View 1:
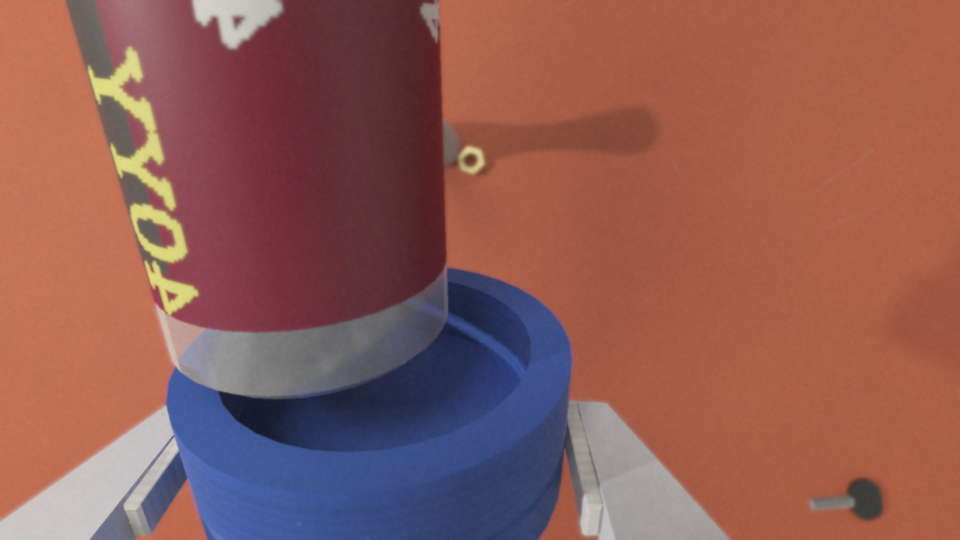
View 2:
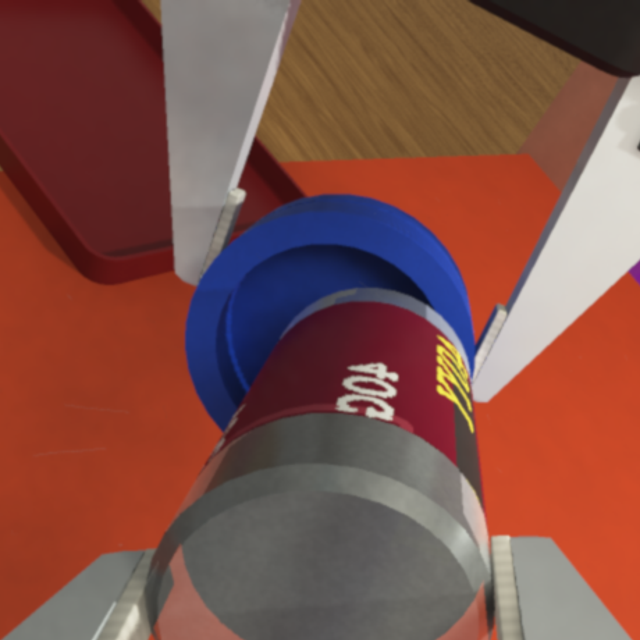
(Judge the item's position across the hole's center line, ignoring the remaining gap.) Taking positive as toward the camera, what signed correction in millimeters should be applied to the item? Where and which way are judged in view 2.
+1.0 mm

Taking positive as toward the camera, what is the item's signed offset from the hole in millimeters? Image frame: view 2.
-1.0 mm

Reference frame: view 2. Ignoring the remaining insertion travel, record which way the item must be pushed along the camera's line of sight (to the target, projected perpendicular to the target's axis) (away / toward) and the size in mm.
Toward, 1.0 mm

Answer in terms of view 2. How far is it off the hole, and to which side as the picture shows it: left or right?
9.1 mm to the right
